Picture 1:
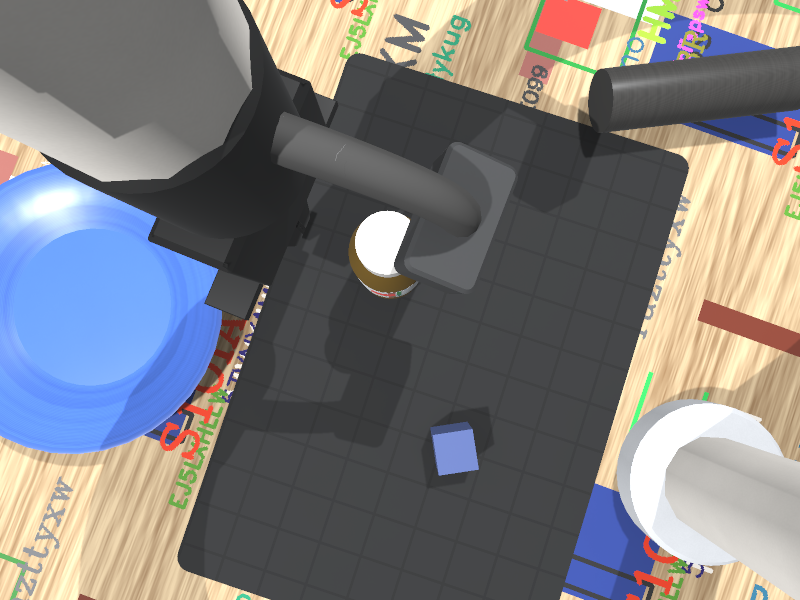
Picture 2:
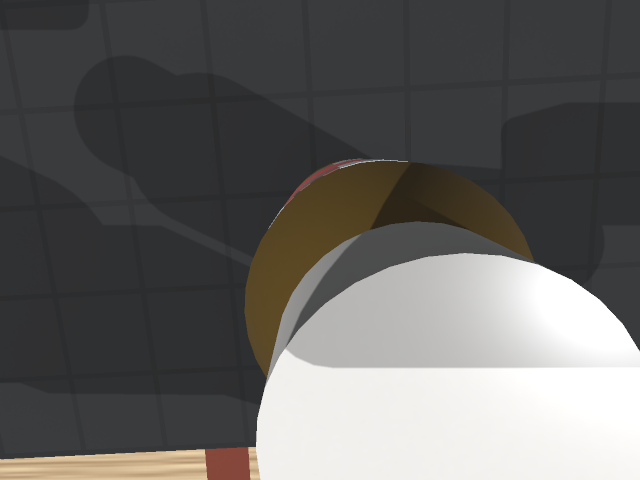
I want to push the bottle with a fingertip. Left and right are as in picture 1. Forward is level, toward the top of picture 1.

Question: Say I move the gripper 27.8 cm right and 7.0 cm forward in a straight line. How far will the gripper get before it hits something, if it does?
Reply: About 3.6 cm
